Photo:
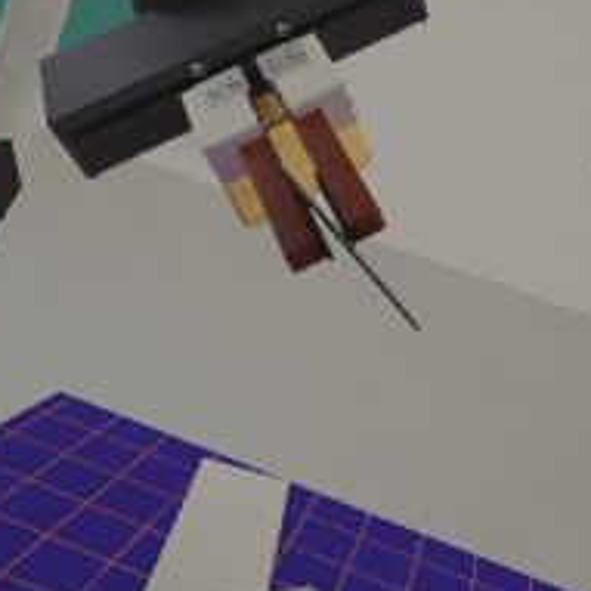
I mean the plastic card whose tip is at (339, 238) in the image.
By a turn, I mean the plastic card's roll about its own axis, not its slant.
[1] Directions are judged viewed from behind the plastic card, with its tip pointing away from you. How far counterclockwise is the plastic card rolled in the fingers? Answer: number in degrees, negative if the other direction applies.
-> -14
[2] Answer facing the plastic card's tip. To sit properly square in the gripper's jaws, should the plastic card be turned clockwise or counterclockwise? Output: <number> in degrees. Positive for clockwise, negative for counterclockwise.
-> 14
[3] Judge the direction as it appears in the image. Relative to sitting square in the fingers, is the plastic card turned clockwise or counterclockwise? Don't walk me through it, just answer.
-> Counterclockwise
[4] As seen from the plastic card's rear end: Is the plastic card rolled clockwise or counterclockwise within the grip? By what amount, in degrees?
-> Clockwise, 14°
